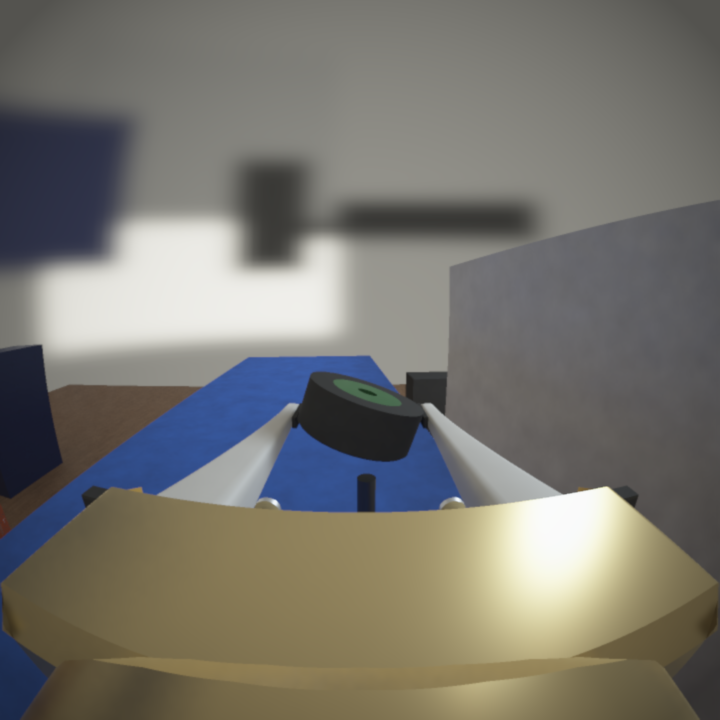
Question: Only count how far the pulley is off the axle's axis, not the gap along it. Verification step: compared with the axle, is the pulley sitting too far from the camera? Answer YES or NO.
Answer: YES
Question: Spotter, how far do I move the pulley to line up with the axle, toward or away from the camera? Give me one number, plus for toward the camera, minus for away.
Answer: +5.8 mm
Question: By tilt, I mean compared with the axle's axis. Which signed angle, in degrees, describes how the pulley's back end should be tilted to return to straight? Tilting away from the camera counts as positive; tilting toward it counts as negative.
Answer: -2°
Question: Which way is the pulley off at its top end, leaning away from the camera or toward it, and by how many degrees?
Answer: Away from the camera, 2°
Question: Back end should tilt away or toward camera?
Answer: toward
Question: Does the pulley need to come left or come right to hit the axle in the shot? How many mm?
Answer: Right, 5.8 mm
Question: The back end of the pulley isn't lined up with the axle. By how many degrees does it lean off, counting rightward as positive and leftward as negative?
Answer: +18°
